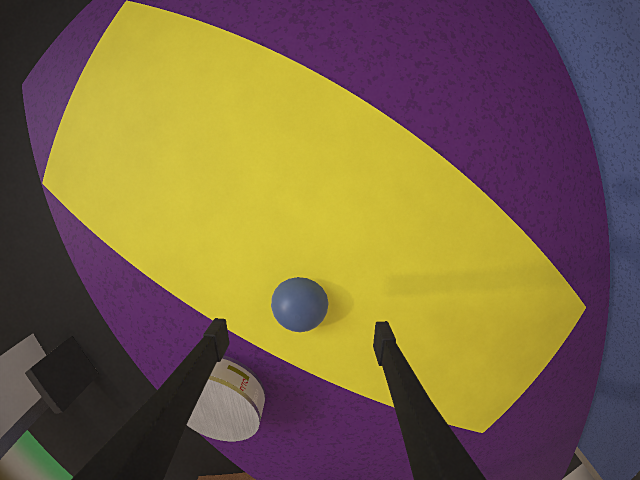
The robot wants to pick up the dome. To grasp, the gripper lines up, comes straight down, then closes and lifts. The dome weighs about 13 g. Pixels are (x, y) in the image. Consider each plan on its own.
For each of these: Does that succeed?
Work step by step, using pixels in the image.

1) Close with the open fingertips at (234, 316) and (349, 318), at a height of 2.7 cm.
Way in: clear.
Between the pads: nothing. They close 0.5 cm short of it.
Answer: No

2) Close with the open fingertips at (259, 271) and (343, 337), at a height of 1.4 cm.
Way in: clear.
The fingers overlap it by 0.8 cm from their tips.
They meet a corner or a slope.
That's too steep for friction to hold.
Answer: No
